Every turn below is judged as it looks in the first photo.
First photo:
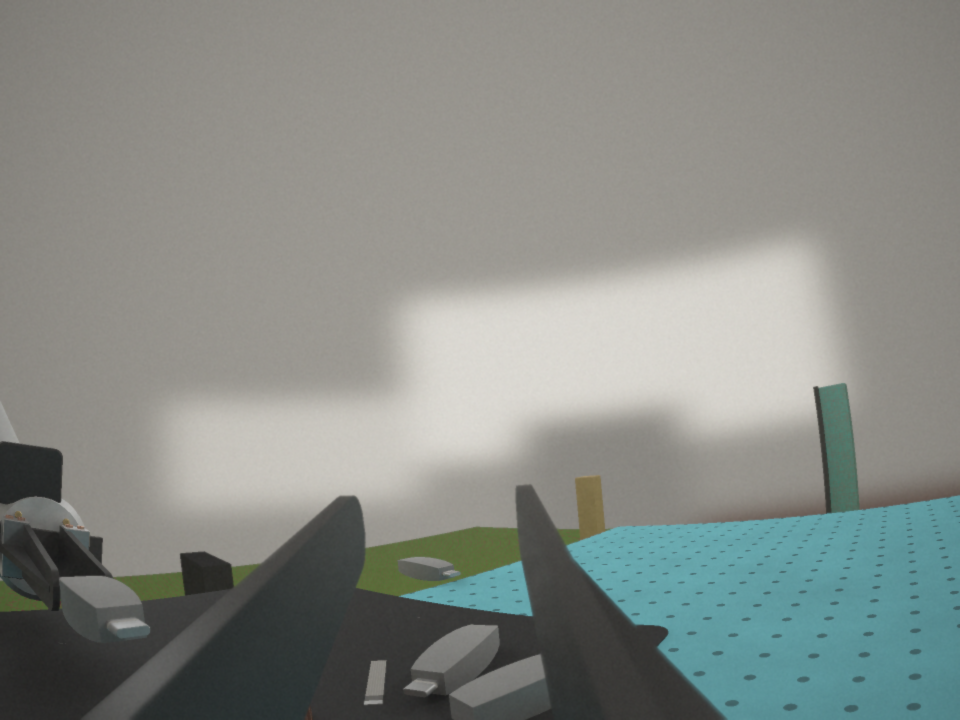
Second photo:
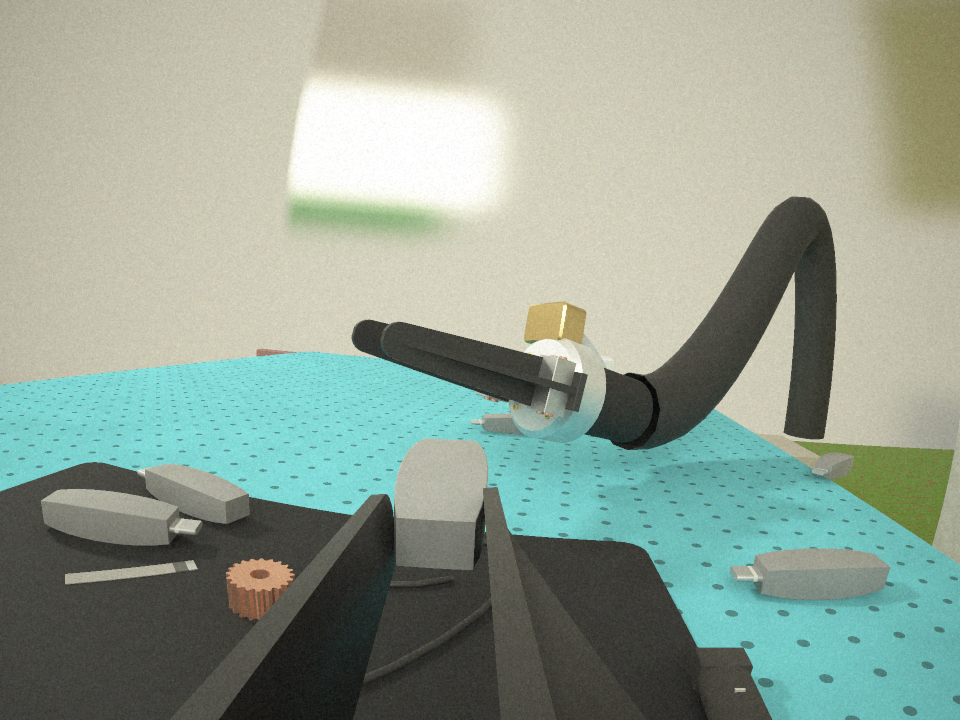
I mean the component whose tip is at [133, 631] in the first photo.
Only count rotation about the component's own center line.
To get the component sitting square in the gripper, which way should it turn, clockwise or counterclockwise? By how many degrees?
Clockwise, 7 degrees
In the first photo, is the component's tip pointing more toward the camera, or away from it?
Toward
